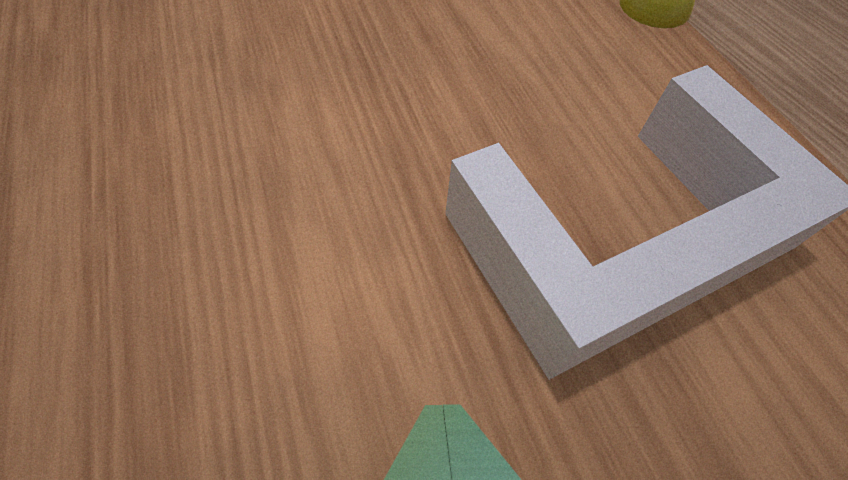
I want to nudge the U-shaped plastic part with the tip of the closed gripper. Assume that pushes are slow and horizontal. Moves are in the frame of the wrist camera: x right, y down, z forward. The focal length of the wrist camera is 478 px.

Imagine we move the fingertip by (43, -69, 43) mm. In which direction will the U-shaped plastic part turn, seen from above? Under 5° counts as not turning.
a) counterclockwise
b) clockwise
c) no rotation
b

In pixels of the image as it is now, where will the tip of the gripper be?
(551, 195)

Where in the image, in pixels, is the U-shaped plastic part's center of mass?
(653, 226)
